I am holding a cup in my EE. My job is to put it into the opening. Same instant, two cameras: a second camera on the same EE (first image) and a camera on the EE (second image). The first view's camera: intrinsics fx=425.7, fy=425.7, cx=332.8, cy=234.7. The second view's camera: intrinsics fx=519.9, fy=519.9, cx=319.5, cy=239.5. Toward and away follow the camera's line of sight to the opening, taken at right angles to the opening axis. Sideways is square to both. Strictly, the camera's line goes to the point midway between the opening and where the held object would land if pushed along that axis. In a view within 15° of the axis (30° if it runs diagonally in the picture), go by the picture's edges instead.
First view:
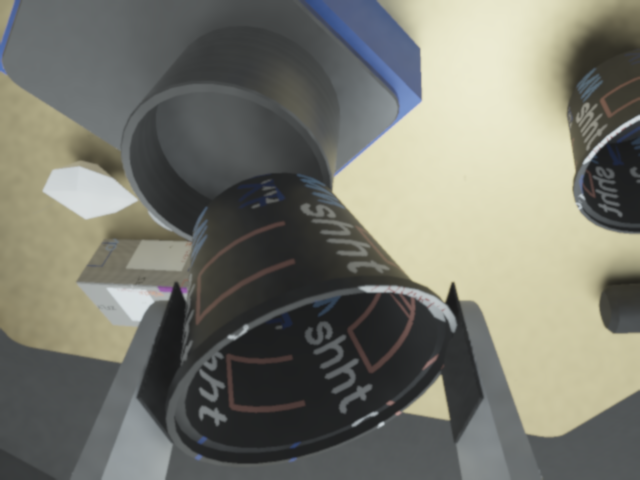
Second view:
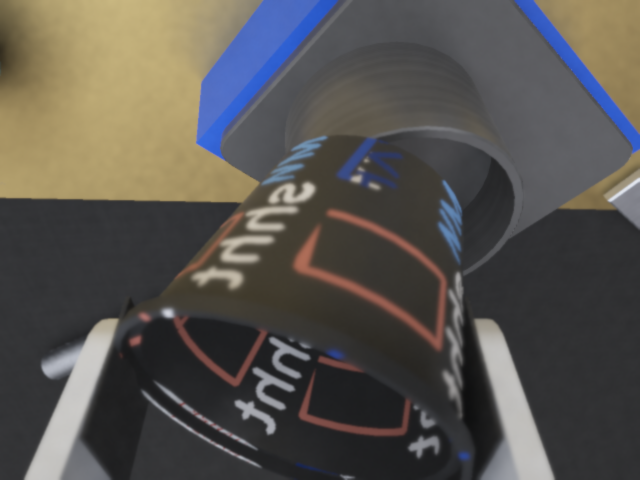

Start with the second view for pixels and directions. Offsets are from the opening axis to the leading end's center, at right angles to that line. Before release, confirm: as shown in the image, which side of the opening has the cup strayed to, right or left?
Left
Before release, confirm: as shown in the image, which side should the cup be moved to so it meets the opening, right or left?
Right
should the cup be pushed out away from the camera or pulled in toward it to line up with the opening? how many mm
pushed out away from the camera, 11.7 mm
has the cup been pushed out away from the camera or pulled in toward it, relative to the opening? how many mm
pulled in toward the camera, 11.7 mm
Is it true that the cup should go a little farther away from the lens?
Yes
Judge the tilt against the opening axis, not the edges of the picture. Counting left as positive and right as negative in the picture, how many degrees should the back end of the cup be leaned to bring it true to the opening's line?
-22°
